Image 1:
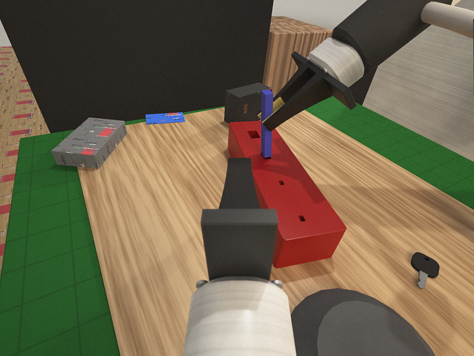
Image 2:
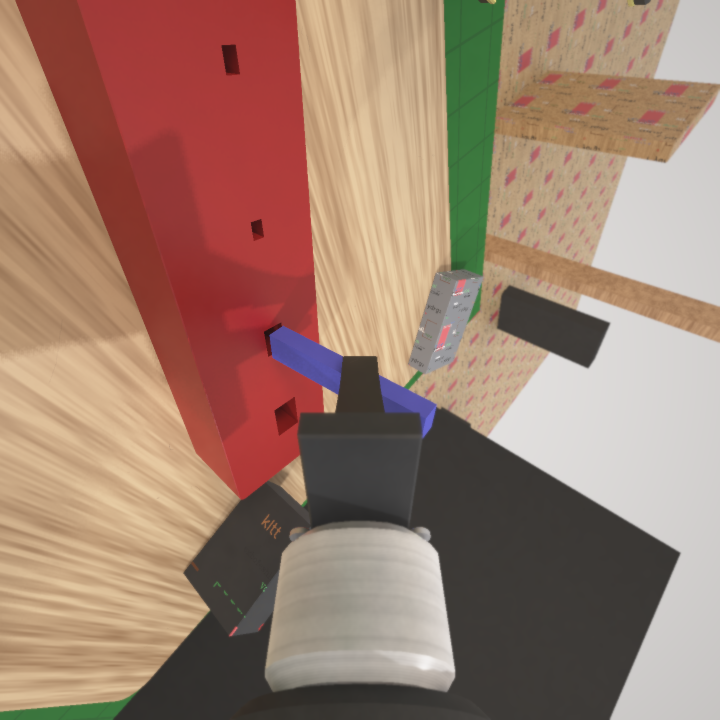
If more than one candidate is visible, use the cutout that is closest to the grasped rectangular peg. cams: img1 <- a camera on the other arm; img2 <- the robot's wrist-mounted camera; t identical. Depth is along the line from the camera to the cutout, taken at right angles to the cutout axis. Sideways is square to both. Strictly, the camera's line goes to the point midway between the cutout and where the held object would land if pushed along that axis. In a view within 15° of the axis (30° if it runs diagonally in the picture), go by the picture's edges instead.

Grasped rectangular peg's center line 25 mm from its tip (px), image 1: (266, 134)
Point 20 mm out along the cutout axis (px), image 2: (306, 360)
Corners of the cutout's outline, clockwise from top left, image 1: (260, 152), (267, 152), (271, 158), (264, 159)
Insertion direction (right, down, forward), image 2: [-0.74, -0.44, 0.51]
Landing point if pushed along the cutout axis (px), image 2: (274, 339)
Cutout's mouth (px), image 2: (274, 339)
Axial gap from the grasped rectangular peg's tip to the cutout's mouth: 2.0 mm
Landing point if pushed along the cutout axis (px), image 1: (265, 155)
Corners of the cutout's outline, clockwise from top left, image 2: (263, 331), (281, 322), (284, 347), (268, 357)
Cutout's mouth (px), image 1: (265, 155)
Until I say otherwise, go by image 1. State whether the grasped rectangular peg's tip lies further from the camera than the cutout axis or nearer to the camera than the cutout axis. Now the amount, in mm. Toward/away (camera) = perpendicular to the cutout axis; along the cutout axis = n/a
0.1 mm further
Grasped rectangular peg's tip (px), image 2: (277, 341)
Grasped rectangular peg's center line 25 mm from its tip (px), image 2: (324, 367)
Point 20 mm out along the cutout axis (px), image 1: (268, 140)
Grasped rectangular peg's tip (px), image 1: (266, 154)
